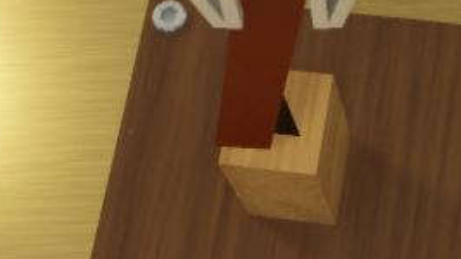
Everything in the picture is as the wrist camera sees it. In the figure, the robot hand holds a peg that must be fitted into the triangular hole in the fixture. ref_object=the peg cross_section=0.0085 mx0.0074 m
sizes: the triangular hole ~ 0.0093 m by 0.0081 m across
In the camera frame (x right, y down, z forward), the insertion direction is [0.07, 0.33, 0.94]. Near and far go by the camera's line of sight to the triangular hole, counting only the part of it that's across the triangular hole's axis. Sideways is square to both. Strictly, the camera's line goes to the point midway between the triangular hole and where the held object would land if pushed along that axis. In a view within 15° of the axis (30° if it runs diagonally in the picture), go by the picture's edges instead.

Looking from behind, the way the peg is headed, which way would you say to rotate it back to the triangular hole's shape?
Clockwise.
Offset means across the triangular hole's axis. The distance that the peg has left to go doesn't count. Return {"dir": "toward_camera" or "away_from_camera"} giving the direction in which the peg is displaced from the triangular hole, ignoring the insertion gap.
{"dir": "toward_camera"}
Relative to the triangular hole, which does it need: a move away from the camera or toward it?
away
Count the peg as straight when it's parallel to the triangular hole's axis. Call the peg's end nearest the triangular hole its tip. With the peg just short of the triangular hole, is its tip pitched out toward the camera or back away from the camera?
Back away from the camera
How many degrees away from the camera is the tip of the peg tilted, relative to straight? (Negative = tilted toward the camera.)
6°
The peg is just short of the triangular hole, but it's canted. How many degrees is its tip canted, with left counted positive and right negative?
+12°
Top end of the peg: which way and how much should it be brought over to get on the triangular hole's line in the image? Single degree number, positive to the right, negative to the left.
-12°
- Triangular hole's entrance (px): (276, 118)
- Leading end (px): (243, 133)
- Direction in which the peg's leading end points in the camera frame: [-0.17, 0.32, 0.93]
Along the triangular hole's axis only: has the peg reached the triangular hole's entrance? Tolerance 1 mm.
No
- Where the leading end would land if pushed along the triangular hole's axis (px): (257, 160)
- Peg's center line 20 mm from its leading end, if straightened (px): (218, 83)
